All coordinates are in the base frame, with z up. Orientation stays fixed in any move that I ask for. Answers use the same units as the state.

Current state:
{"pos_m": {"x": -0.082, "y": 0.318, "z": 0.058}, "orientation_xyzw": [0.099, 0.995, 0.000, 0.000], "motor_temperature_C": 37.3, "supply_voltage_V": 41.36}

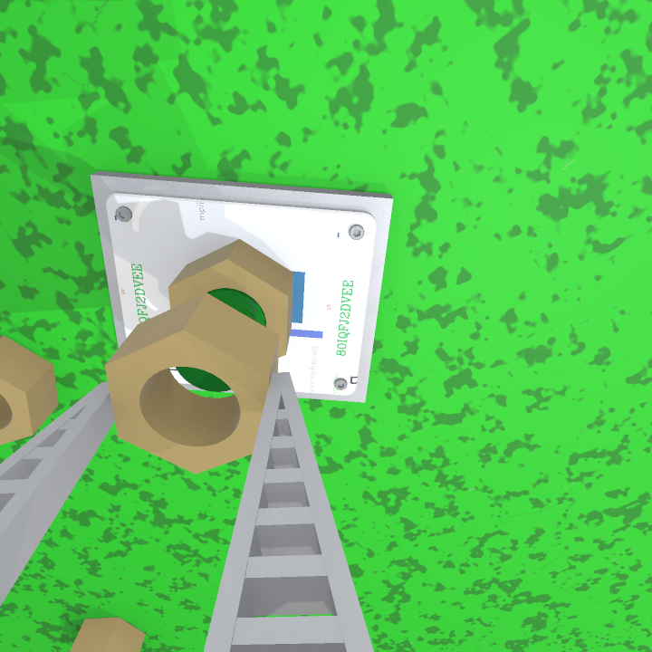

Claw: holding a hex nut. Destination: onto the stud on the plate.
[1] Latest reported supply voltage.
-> 41.36 V
